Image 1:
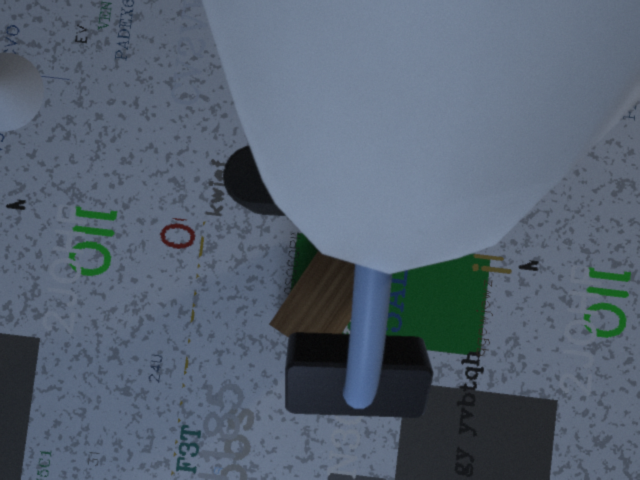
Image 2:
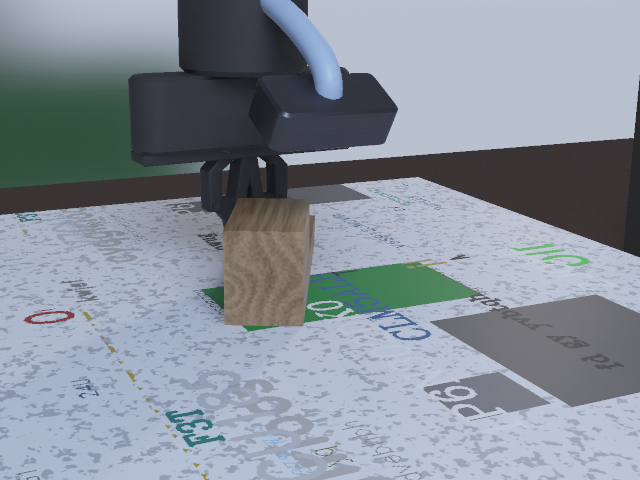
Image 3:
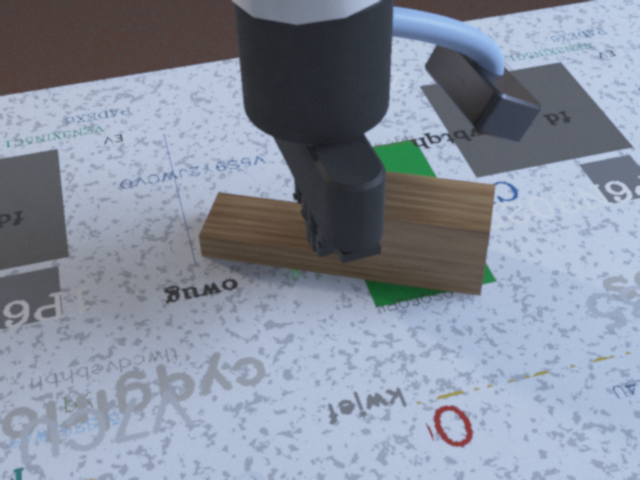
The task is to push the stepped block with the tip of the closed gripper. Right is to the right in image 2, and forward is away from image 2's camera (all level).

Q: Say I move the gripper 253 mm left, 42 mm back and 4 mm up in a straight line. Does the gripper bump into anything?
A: No.
